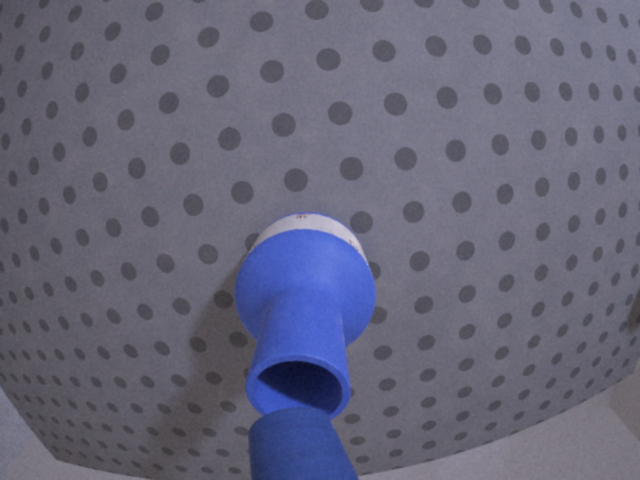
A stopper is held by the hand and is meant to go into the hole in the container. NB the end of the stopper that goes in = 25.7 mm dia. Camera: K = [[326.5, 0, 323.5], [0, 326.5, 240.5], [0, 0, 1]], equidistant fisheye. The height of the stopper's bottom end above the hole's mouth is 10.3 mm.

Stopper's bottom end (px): [290, 432]
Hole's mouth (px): [297, 394]
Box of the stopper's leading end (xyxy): [248, 406, 331, 454]
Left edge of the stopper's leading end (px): [247, 436]
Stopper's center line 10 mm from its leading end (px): [298, 462]
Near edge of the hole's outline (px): [300, 360]
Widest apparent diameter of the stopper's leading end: 85 px
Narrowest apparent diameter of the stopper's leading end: 45 px
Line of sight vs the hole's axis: 44.4°
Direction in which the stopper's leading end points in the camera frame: [-0.26, -0.37, 0.89]
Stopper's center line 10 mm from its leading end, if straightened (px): [288, 461]
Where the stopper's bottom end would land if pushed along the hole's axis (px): [292, 406]
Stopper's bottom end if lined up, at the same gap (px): [295, 421]
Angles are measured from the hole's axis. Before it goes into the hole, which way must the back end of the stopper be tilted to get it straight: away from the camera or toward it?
The back end must be tilted 3.8° toward the camera.
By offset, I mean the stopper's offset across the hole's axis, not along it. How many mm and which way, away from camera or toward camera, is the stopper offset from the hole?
5 mm away from the camera.
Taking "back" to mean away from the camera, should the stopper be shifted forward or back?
forward
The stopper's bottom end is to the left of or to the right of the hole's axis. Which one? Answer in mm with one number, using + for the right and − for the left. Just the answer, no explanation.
-1
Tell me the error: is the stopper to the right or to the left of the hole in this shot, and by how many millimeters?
To the left, 1 millimeter
